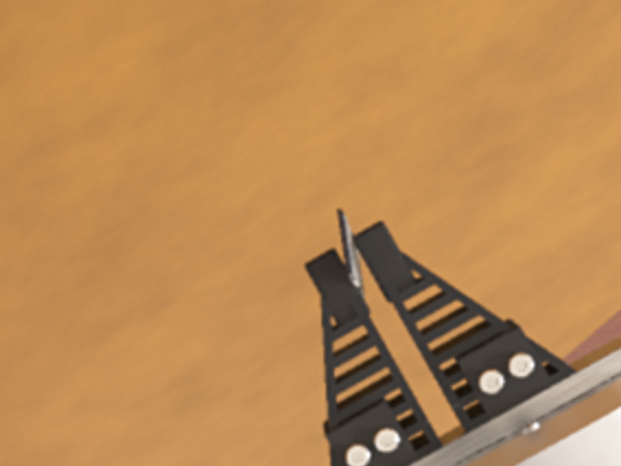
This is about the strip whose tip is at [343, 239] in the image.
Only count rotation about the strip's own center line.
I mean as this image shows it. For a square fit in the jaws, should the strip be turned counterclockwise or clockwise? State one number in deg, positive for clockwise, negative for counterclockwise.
-20
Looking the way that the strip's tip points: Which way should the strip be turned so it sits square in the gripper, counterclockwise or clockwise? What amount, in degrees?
Clockwise, 20°
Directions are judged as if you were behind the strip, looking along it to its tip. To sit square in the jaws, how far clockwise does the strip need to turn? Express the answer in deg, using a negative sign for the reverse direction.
20
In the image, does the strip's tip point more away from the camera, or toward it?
Toward
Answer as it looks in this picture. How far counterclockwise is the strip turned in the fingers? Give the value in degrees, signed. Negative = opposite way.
-20
